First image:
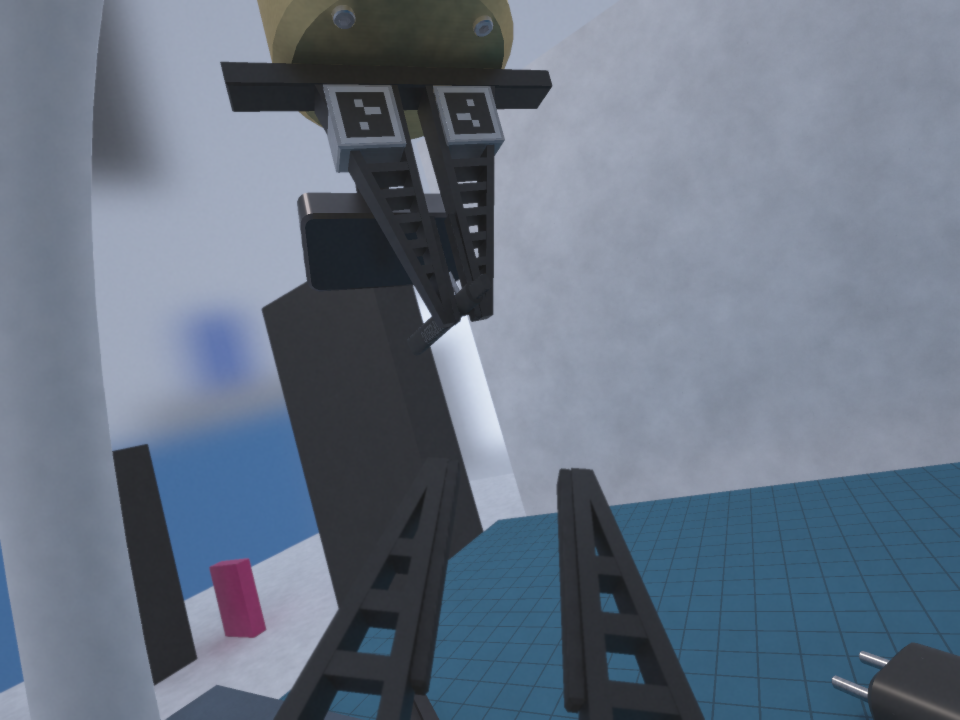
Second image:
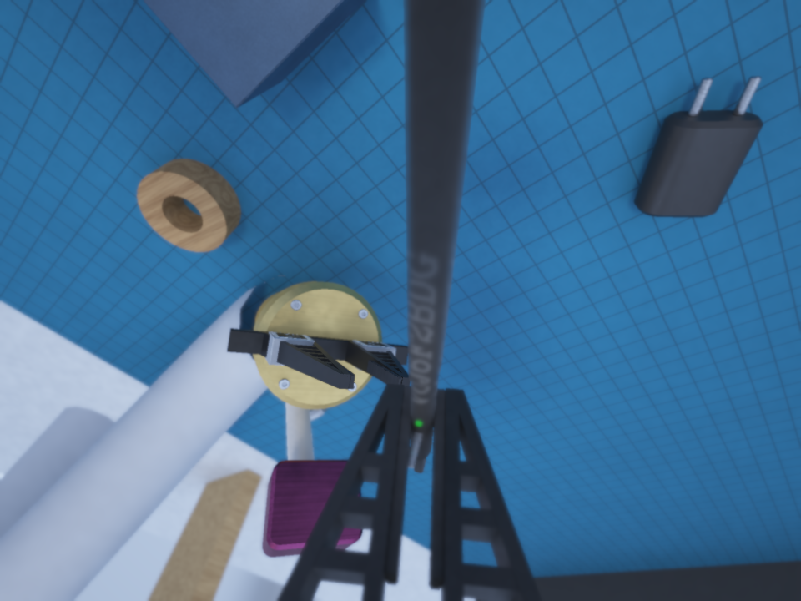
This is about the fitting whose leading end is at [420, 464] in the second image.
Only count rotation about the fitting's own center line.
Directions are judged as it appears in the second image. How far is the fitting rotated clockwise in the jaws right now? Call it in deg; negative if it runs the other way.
11

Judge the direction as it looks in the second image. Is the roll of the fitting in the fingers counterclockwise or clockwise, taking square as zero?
clockwise

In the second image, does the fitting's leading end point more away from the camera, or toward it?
away
